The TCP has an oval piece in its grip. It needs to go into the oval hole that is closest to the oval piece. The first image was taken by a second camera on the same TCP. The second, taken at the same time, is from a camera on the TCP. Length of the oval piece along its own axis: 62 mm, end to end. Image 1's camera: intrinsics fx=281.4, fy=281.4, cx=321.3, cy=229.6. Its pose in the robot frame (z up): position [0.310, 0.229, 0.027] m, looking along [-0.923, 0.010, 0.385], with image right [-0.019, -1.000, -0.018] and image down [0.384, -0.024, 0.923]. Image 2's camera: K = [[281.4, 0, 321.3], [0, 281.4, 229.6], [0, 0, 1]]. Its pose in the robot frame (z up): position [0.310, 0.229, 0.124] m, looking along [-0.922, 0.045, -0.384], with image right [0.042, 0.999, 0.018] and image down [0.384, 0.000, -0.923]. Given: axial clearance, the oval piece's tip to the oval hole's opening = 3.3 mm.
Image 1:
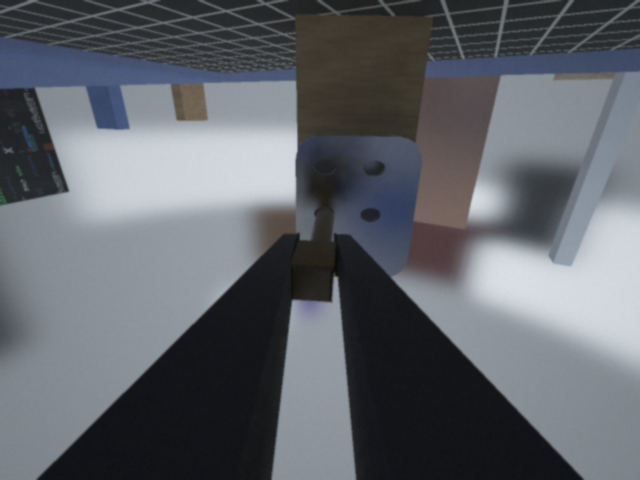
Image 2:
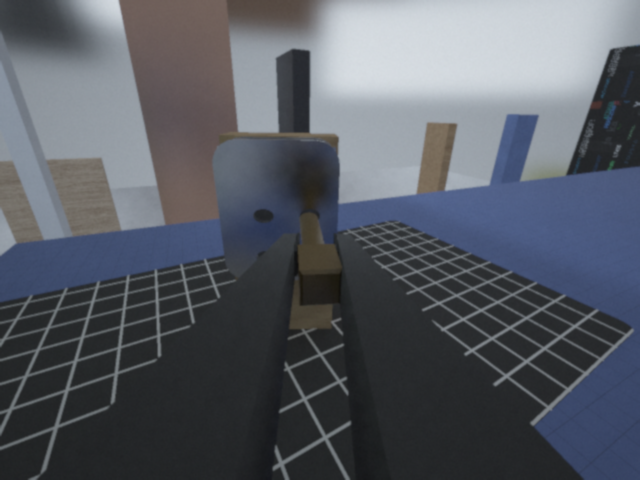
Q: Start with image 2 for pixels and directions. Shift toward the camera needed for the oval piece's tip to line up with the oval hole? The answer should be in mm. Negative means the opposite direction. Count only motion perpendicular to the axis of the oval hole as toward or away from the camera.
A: 0.1

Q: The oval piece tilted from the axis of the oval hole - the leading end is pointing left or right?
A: left

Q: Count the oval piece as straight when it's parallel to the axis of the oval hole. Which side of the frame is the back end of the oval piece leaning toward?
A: Right

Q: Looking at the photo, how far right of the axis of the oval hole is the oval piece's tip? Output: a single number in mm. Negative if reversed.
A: -0.7
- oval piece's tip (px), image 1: (325, 215)
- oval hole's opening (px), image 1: (324, 213)
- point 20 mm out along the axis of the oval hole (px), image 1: (323, 228)
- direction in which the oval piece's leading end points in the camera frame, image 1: [0.08, -0.38, 0.92]
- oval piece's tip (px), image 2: (308, 218)
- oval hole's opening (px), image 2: (309, 216)
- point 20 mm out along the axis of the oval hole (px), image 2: (309, 231)
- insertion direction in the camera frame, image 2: [-0.04, -0.38, 0.92]
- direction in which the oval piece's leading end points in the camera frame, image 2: [-0.10, -0.38, 0.92]
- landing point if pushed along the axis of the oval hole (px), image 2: (308, 216)
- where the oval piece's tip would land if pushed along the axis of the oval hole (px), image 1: (325, 213)

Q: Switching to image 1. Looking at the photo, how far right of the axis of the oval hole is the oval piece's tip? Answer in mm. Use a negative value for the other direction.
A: 0.7
